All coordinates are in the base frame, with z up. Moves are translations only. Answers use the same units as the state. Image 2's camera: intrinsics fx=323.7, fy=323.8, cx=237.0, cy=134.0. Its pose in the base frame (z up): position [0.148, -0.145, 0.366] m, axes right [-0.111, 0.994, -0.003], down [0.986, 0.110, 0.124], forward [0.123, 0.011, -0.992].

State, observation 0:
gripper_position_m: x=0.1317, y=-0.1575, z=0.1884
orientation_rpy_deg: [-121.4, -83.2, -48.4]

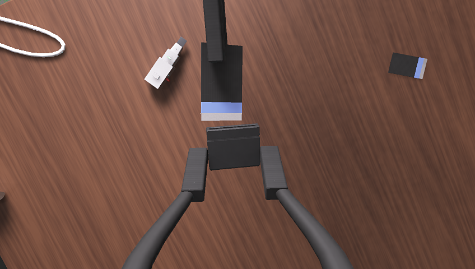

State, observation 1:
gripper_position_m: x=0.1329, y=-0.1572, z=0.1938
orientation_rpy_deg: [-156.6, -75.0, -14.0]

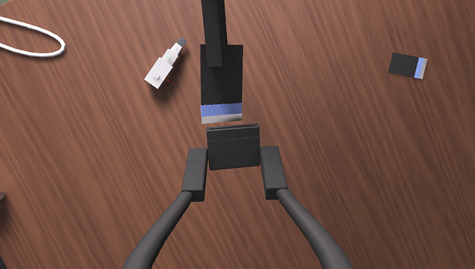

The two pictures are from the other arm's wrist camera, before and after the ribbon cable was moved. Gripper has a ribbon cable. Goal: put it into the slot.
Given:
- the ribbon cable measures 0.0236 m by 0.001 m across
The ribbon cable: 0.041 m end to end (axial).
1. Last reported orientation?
[-156.6, -75.0, -14.0]

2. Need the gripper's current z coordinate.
0.1938 m
